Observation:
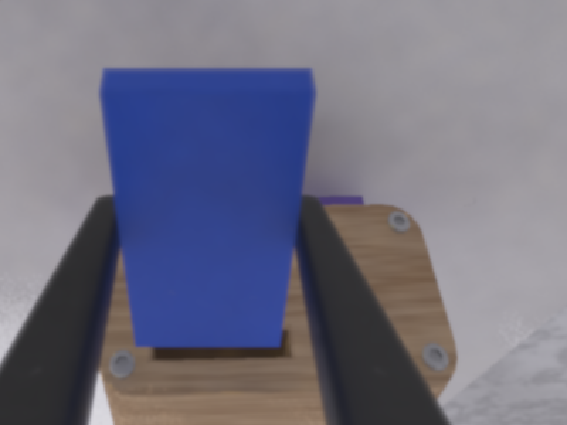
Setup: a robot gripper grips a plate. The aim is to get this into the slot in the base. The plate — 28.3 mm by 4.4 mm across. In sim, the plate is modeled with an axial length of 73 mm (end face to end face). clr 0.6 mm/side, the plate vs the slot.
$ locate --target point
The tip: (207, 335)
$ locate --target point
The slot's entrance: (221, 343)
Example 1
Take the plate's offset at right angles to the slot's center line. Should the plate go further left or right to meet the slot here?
right

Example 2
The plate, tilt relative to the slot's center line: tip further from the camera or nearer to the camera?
Nearer

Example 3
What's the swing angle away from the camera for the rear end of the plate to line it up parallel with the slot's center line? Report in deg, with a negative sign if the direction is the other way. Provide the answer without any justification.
-2.6

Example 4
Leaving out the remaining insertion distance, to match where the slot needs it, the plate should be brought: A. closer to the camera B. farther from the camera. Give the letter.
B
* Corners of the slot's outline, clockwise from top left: (152, 331), (288, 328), (292, 356), (151, 359)
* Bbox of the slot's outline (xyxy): [151, 328, 292, 359]
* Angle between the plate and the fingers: 71.2°
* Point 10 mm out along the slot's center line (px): (222, 323)
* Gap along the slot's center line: 10.2 mm
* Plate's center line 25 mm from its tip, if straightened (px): (208, 276)
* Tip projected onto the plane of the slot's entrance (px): (207, 356)
